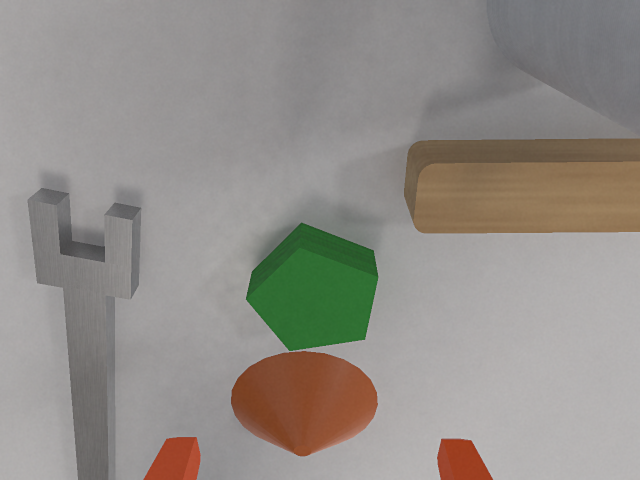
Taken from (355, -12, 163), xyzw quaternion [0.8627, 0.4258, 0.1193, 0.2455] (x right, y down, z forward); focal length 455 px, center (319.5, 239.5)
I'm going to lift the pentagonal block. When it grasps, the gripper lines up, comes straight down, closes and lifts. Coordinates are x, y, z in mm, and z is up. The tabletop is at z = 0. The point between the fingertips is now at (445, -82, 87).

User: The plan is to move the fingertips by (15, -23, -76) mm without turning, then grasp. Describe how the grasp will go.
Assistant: It's held firmly, and lifts cleanly.

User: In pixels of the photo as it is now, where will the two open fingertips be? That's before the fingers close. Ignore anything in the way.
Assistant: (225, 327) and (374, 328)

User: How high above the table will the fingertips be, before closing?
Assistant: 11 mm
